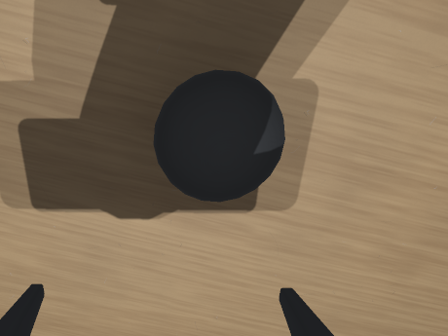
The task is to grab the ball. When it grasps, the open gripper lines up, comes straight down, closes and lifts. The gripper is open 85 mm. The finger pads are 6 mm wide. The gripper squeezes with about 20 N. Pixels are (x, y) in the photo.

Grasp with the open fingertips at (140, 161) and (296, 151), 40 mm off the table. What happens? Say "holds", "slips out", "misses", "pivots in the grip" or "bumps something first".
holds
